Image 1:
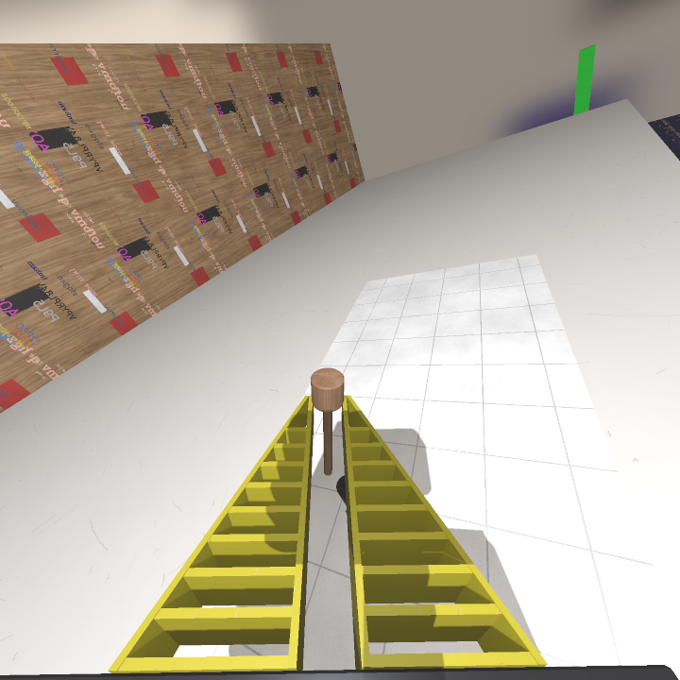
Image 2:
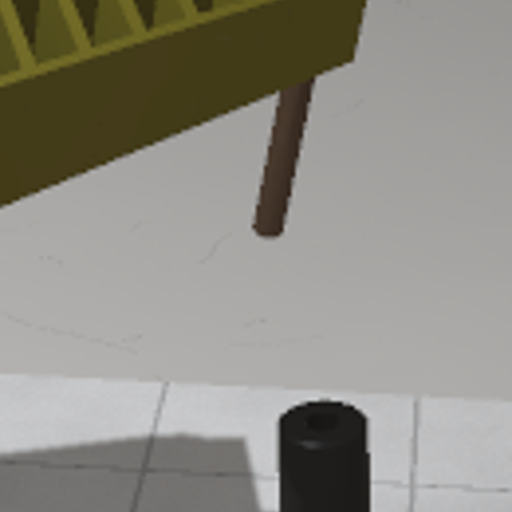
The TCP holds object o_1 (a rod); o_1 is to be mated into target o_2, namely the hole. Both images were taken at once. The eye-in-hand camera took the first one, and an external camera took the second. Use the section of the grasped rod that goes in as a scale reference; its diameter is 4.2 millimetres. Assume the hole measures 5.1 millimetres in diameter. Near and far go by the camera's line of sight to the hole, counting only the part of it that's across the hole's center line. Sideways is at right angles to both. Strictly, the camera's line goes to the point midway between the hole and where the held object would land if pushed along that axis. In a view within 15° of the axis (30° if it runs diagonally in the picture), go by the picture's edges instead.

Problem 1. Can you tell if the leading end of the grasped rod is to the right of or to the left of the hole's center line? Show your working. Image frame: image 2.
Tip at (267, 230), hole at (322, 421)
Gap along the axis ≈ 29.7 mm
Pushed straight in, it lands at (275, 421)
Its miss has a component of 46.8 px left
Scale that way ≈ 7.14 px/mm
Offset = 46.8 / 7.14 = 6.6 mm
Answer: left
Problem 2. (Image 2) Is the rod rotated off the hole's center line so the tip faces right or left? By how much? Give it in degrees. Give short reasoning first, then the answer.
Tip at (267, 230)
20 mm back along its center line: (291, 114)
If it were straight, that would be at (261, 93)
The difference has a component of 29.0 px right
At about 7.64 px/mm, that's 29.0 / 7.64 = 3.8 mm
Its tail end leans asin(3.8 / 20) = 11° that way, so its tip points left
Answer: left, 11 degrees
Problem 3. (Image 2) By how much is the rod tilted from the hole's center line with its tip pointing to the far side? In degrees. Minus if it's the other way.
14
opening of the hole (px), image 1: (346, 485)
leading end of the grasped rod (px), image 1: (328, 472)
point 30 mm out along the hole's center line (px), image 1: (332, 459)
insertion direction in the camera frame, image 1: [0.29, 0.75, 0.59]
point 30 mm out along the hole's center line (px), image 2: (316, 228)
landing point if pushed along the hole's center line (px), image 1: (343, 497)
